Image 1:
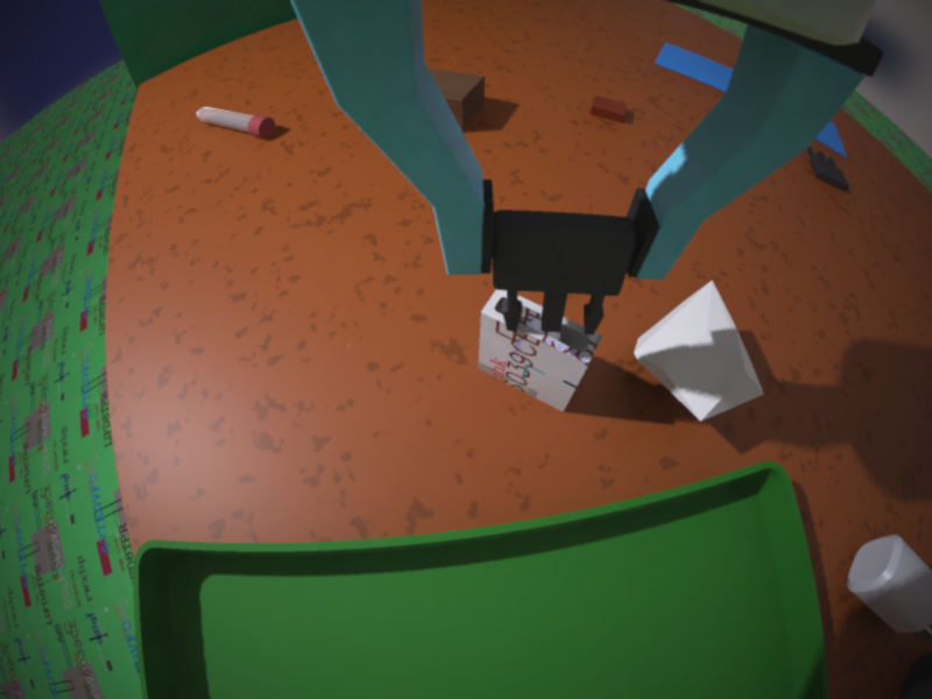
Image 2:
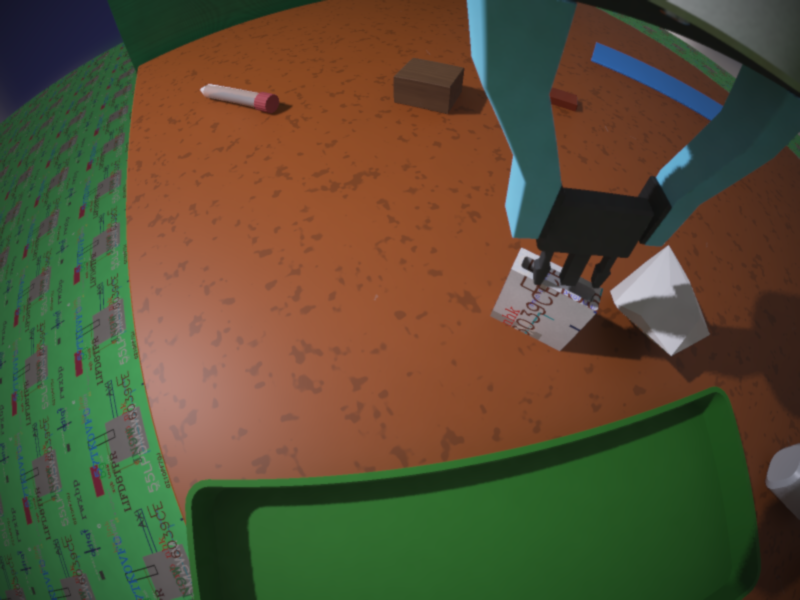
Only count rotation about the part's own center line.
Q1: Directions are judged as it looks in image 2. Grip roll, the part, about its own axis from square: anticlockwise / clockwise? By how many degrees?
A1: Clockwise, 6°

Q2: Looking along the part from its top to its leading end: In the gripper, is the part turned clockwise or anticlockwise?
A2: Clockwise

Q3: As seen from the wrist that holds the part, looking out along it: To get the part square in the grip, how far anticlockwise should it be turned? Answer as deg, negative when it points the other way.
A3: 6

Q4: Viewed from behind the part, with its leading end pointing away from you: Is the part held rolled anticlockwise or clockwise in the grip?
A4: Clockwise
